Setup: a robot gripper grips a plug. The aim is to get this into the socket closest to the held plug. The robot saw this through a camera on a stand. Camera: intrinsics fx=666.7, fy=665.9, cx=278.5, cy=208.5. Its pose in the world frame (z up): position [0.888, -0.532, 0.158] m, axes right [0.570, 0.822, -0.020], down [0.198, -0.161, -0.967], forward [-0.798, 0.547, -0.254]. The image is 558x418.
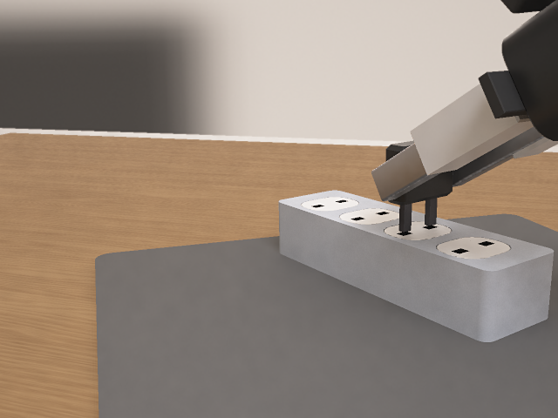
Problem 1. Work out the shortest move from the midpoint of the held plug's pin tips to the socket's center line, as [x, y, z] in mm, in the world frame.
[0.2, -0.4, 0.0]

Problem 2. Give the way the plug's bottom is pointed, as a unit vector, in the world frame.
[0.00, 0.00, -1.00]

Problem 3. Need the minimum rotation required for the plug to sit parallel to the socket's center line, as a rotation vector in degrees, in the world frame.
[0, 0, 0]

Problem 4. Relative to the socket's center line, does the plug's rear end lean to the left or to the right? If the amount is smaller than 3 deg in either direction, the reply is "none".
none

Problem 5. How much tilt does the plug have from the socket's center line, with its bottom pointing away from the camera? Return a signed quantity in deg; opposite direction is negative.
0

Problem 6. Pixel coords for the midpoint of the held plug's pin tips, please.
(417, 227)

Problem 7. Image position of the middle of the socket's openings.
(417, 230)

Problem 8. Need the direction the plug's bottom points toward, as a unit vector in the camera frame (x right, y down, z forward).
[0.02, 0.97, 0.25]

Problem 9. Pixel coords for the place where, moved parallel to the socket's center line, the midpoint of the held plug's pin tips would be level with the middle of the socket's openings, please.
(417, 230)
